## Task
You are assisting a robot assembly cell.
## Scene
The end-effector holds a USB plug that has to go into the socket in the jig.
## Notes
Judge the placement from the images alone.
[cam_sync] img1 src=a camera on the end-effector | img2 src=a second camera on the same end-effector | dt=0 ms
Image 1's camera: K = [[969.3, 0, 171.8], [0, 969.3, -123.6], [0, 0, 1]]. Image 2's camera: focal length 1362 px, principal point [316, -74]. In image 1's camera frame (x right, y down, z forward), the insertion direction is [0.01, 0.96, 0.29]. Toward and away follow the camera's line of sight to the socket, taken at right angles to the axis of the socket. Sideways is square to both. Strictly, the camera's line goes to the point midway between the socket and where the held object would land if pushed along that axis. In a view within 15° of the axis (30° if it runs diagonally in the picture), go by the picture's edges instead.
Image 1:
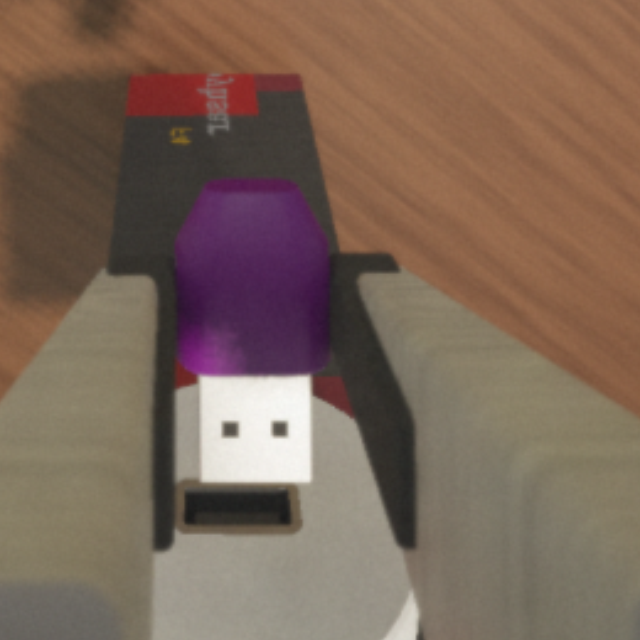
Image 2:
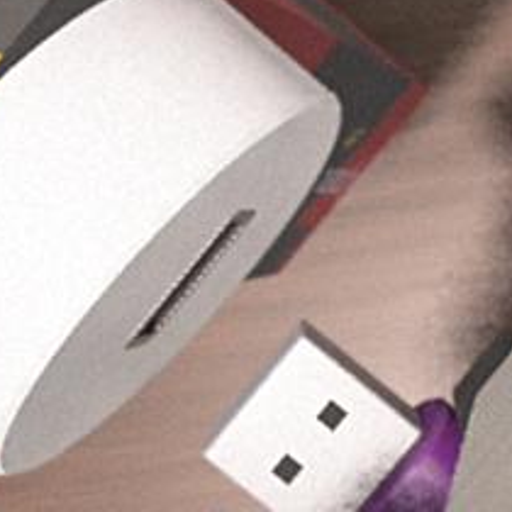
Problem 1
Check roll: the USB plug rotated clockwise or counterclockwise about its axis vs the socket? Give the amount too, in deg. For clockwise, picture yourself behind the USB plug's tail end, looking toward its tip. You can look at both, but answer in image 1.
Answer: 1° counterclockwise
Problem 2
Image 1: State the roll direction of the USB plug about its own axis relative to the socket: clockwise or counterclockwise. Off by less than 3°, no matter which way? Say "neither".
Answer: neither
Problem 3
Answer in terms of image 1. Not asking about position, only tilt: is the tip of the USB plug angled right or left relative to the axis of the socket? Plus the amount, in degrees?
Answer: 1° right
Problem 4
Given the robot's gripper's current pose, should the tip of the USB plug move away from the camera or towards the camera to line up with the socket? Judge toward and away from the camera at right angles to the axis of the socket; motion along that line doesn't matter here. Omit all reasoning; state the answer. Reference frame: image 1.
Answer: Away
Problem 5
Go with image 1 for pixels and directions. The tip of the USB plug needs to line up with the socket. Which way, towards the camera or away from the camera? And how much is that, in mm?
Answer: 4 mm away
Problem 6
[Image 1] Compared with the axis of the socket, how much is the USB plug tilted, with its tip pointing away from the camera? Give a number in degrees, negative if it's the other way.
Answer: -19
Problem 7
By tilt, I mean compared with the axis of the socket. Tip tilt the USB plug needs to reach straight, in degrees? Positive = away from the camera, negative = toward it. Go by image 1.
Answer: +19°
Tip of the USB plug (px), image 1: [254, 471]
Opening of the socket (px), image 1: [237, 506]
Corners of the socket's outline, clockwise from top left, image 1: [184, 487], [288, 488], [292, 525], [183, 525]
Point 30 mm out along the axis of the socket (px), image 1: [238, 289]
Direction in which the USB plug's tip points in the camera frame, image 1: [0.01, 1.00, -0.04]
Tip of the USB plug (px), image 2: [252, 384]
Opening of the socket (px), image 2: [191, 278]
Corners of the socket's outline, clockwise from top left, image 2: [231, 220], [247, 220], [153, 333], [133, 338]
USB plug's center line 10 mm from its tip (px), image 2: [352, 465]
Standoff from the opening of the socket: 10 mm
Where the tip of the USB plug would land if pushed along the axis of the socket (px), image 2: [162, 296]
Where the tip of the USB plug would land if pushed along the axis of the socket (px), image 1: [253, 540]
